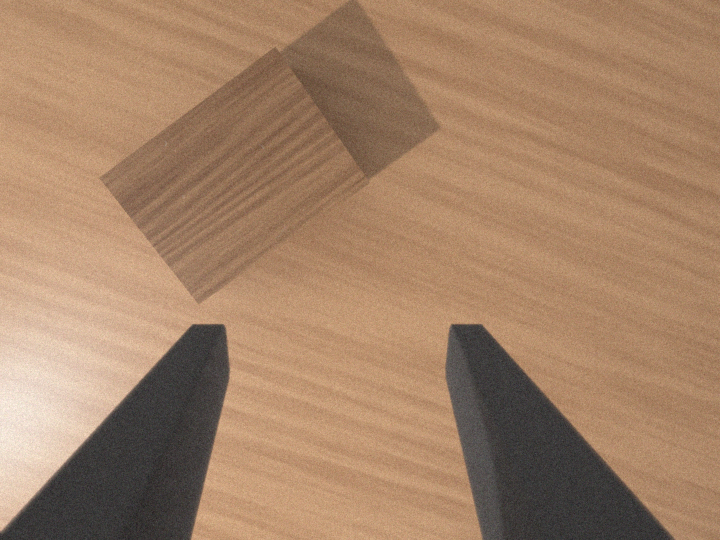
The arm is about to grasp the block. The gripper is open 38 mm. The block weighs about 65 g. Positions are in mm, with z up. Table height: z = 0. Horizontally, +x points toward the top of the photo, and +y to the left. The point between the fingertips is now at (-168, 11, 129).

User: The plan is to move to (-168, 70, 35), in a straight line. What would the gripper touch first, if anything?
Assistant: Nothing

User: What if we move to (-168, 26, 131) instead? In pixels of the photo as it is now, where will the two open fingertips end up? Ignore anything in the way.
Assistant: (141, 352) and (366, 352)

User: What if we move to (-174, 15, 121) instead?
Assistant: (219, 362) and (420, 362)

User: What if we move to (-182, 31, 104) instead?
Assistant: (162, 372) and (336, 372)

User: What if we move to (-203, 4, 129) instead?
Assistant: (279, 529) and (482, 526)

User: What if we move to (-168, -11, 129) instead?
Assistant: (360, 348) and (576, 348)

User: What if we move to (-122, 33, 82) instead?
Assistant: (167, 100) and (327, 102)

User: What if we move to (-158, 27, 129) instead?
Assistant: (129, 293) and (355, 294)
